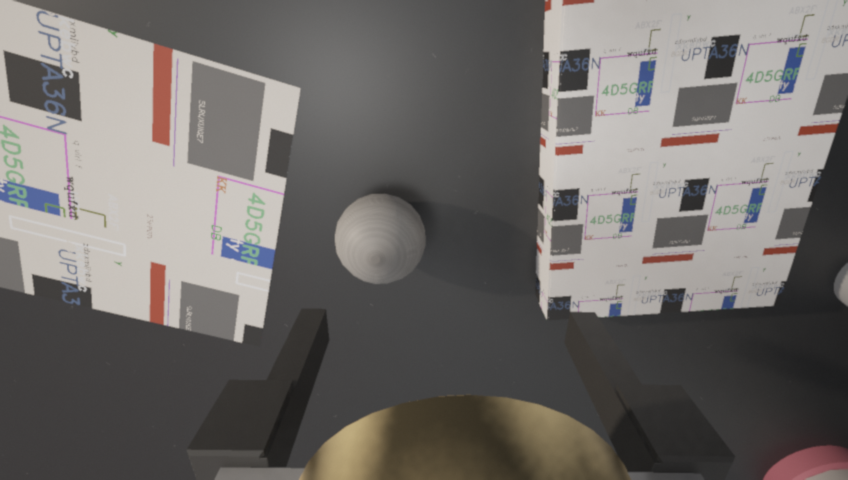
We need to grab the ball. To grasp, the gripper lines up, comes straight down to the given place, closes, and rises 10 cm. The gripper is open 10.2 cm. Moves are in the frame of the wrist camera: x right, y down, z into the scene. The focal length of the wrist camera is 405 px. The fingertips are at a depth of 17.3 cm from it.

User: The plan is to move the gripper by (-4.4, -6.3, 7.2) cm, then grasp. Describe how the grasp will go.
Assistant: A finger catches its edge, and pushes it aside.

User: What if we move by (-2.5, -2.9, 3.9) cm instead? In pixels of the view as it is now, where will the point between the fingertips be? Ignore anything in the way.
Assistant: (395, 254)

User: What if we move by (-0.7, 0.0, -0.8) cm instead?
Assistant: (430, 330)

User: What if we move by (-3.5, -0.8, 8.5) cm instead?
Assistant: (383, 285)

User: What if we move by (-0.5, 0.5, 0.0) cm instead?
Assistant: (435, 338)
